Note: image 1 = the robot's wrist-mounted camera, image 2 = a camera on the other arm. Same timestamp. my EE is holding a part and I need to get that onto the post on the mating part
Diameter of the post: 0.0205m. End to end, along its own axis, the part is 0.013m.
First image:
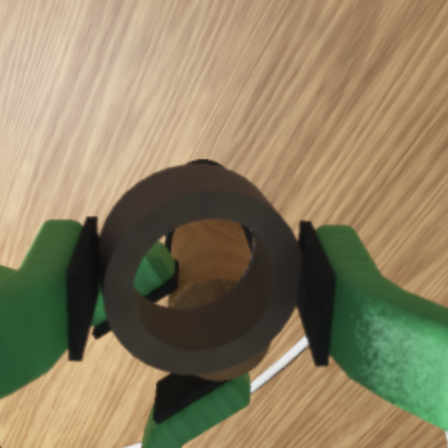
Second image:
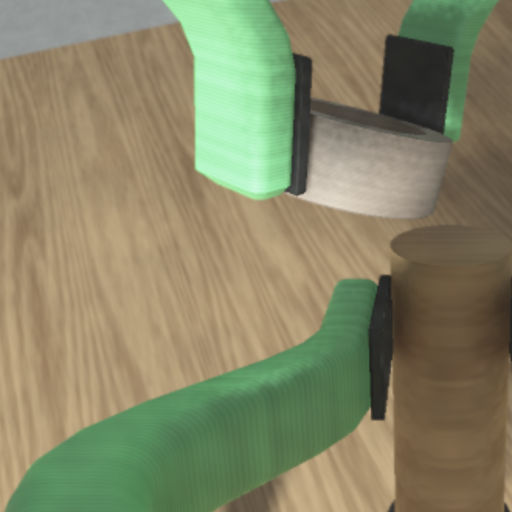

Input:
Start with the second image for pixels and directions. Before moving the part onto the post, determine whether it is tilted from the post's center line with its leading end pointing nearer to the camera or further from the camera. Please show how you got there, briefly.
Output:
If it were straight, the part would be seen about 75° from end-on
It's seen about 78° from end-on
Its back end leans 78 - 75 = 3° further from the camera, so its leading end points nearer to the camera
Answer: nearer

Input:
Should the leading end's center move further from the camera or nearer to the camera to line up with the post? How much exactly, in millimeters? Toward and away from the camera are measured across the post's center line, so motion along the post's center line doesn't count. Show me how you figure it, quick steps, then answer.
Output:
The second image: leading end at (342, 188), post at (451, 243)
The first image: leading end at (189, 250), post at (219, 330)
Let g be the gap along the axis, d the offset away from the second image's camera, and s the offset to the right in the second image
s ≈ -18.2 mm
In the second image it looks 9.2 mm out along the axis: 0.94 g + 0.33 d + 0.03 s = 9.2
In the first image it looks -3.6 mm across the axis (right is positive): 0.87 d + 0.5 s = -3.6
Solving: g = 8.1 mm, d = 6.3 mm
Answer: 6.3 mm nearer

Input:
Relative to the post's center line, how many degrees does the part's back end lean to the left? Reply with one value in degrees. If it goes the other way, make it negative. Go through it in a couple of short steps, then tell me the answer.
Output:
Leading end at (342, 188)
10 mm back along its center line: (356, 131)
If it were straight, that would be at (340, 130)
The difference has a component of 15.5 px to the right
At about 6.0 px/mm, that's 15.5 / 6.0 = 2.6 mm
Its back end leans asin(2.6 / 10) = 15° that way, so its leading end points to the left
Answer: -15

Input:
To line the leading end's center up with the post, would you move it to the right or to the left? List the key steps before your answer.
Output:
Leading end at (342, 188), post at (451, 243)
Gap along the axis ≈ 8.1 mm
Pushed straight on, it lands at (344, 233)
Its miss has a component of 106.6 px to the left
Scale that way ≈ 5.87 px/mm
Offset = 106.6 / 5.87 = 18.2 mm
Answer: right
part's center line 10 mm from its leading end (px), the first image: (202, 278)
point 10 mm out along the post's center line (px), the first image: (222, 354)
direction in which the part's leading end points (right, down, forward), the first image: [-0.21, -0.30, 0.93]
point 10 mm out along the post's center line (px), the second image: (451, 185)
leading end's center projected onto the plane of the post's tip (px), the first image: (189, 236)
